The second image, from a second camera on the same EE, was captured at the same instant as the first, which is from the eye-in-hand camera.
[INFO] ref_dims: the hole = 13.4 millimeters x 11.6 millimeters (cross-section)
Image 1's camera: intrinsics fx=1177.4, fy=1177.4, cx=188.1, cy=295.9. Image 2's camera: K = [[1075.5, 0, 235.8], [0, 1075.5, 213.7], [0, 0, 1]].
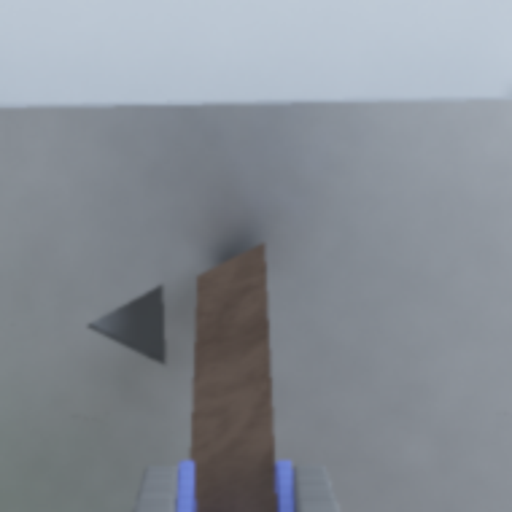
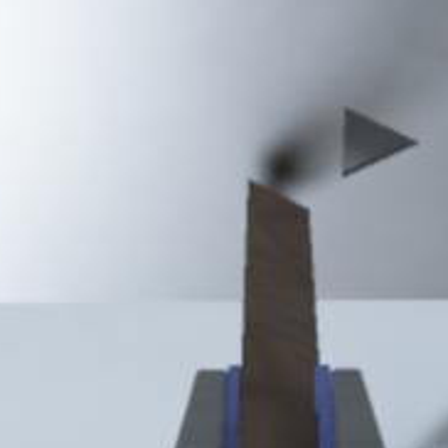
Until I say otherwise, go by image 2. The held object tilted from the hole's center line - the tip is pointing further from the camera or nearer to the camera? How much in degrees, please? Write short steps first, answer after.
If it were straight, the held object would be seen about 40° from end-on
It's seen about 29° from end-on
Its tail end leans 40 - 29 = 11° nearer to the camera, so its tip points further from the camera
So: Further, 11°

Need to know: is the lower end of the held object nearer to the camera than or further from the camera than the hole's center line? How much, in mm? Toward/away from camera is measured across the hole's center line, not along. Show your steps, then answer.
Image 2: tip at (268, 207), hole at (369, 143)
Image 1: tip at (242, 273), hole at (138, 325)
Let g be the gap along the axis, d the offset away from image 2's camera, and s the offset to the right in image 2
s ≈ -15.8 mm
In image 2 it looks 7.8 mm out along the axis: 0.59 g + 0.8 d + 0.07 s = 7.8
In image 1 it looks -9.5 mm out along the axis: 0.45 g - 0.87 d + 0.22 s = -9.5
Solving: g = 3.4 mm, d = 8.7 mm
So: Further, 8.7 mm

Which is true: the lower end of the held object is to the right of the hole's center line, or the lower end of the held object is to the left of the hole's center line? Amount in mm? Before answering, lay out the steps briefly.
Tip at (268, 207), hole at (369, 143)
Gap along the axis ≈ 3.2 mm
Pushed straight in, it lands at (268, 194)
Its miss has a component of 103.3 px to the left
Scale that way ≈ 6.55 px/mm
Offset = 103.3 / 6.55 = 15.8 mm
So: Left, 15.8 mm

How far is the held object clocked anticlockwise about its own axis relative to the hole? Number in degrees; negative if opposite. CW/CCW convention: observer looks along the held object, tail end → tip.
0
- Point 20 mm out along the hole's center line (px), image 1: (127, 393)
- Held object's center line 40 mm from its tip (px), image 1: (245, 475)
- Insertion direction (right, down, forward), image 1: [0.03, -0.42, 0.91]
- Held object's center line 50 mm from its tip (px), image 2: (268, 420)
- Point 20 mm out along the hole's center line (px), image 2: (379, 230)
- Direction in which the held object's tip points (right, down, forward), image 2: [0.03, -0.49, 0.87]
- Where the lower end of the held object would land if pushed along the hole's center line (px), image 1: (242, 264)

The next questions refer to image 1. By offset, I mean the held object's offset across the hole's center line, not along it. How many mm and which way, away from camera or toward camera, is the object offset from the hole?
10.9 mm toward the camera.

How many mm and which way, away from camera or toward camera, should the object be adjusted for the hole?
10.9 mm away from the camera.
